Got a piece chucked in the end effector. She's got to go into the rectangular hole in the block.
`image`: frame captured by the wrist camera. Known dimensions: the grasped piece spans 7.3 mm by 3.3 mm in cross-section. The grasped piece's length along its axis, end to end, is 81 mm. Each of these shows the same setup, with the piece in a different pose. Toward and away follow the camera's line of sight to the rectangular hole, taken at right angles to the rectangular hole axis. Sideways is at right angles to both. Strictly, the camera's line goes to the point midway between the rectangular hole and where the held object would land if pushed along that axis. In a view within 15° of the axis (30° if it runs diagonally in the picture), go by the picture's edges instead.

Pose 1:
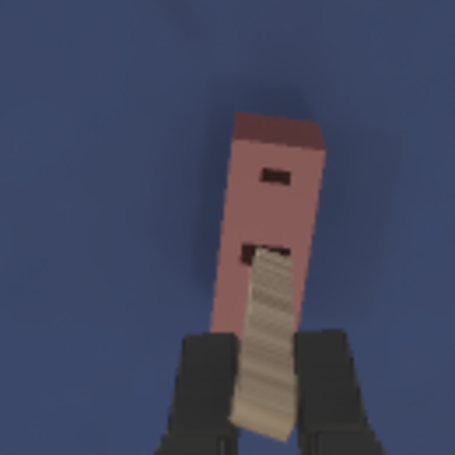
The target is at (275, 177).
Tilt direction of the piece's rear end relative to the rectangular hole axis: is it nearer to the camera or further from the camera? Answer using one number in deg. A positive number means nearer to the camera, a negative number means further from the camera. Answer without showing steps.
8

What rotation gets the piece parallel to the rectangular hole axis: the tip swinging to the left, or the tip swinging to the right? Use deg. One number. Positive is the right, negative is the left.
-1

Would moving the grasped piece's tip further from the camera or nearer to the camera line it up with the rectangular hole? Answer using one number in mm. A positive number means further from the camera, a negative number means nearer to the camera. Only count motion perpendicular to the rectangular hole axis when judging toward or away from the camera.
-0.3

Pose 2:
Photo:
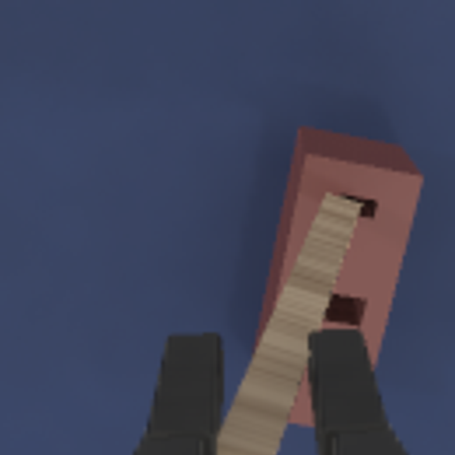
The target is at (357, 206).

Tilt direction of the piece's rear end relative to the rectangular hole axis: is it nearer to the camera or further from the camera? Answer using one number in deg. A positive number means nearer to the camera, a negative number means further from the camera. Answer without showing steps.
-3

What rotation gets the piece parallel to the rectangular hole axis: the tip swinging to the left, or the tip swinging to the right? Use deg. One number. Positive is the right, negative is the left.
-15

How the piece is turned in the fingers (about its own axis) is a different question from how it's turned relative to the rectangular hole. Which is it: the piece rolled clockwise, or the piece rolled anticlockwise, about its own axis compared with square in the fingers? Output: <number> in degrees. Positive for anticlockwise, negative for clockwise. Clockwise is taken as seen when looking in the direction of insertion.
-14

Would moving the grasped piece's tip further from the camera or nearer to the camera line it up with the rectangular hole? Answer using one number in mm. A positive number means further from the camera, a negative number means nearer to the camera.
2.1

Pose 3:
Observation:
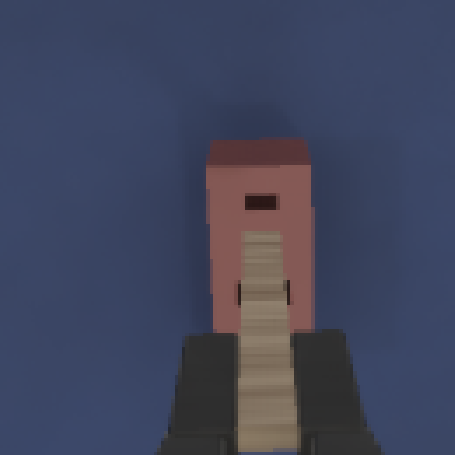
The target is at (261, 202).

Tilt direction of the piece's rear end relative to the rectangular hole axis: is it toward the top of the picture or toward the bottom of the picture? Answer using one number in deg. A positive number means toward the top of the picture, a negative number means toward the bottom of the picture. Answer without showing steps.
0

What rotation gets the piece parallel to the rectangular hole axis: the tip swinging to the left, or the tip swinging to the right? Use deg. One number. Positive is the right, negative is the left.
0

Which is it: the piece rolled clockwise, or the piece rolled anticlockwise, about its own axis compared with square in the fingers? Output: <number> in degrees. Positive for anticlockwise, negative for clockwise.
0

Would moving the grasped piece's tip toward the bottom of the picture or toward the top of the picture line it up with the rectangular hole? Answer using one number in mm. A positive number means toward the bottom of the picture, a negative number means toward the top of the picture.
0.0

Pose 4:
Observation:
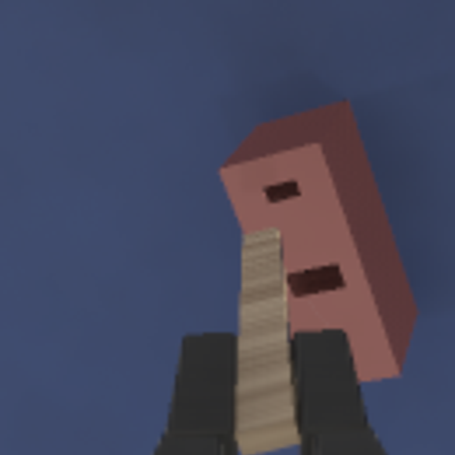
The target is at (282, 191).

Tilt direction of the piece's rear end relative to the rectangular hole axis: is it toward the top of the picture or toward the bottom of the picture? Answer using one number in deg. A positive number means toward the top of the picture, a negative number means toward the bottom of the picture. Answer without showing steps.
8

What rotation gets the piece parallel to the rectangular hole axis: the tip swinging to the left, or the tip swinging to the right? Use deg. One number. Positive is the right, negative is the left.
17

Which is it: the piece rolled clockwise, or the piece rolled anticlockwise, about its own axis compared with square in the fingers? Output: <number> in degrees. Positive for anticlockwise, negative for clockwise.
13

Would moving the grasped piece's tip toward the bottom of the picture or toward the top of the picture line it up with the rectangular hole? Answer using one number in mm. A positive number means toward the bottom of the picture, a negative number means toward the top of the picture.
-2.5

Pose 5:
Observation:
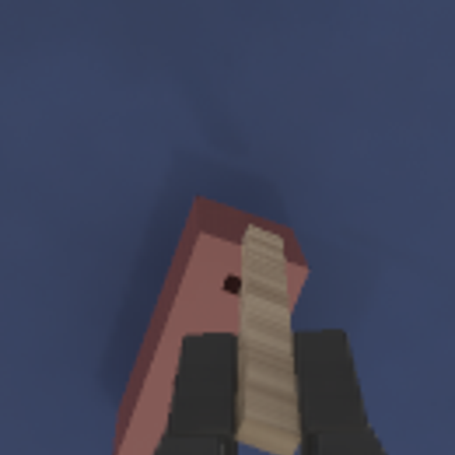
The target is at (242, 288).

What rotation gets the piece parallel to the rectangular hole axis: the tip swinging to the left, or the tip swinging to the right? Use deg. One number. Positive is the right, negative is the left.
-5

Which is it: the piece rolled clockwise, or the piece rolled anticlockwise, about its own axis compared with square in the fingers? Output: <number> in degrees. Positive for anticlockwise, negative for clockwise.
-24

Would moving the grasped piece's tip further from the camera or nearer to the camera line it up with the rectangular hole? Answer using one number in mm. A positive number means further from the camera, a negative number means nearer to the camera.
9.9

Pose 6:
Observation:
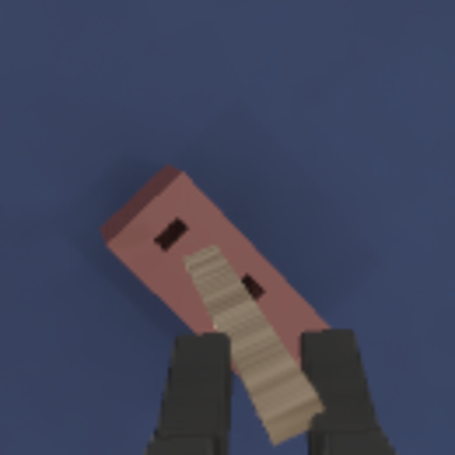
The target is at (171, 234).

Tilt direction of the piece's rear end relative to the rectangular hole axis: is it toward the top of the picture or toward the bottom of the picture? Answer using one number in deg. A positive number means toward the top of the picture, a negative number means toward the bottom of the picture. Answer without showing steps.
-5

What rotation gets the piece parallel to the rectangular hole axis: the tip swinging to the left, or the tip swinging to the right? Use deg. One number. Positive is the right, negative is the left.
-1

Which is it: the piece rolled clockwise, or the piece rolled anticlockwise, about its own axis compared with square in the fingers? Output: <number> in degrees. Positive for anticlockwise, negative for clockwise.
20

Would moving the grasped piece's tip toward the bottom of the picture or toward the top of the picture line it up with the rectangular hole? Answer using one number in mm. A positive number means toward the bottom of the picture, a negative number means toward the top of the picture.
-1.4

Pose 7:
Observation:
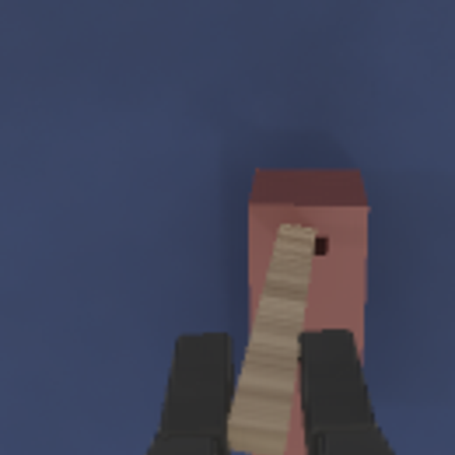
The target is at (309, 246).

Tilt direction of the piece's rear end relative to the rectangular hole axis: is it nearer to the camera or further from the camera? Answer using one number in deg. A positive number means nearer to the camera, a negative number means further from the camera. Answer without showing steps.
-1

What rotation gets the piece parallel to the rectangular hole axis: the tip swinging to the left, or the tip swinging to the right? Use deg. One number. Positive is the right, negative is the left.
-3

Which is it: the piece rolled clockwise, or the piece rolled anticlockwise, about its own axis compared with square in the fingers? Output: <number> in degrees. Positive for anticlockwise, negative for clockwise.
-10

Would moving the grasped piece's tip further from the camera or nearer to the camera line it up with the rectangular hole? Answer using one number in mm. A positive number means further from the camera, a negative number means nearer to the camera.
2.7

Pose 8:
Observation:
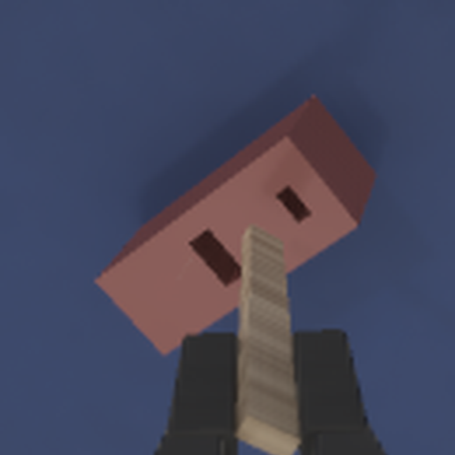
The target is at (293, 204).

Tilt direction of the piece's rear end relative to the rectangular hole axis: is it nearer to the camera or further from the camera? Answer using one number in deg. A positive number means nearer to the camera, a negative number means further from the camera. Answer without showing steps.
13

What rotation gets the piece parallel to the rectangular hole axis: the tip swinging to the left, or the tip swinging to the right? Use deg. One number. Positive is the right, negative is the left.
9

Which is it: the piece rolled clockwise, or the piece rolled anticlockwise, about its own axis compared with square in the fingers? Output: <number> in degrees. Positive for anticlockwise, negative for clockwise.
-30

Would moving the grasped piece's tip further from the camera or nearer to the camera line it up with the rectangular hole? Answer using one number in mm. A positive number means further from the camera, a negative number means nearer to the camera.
-4.2
